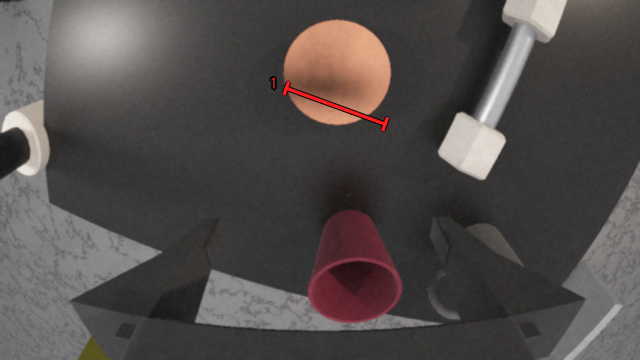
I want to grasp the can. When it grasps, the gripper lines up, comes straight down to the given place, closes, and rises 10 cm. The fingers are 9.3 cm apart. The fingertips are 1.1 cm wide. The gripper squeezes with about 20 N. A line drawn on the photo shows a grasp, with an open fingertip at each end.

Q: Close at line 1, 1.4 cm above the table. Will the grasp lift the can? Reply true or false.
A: false
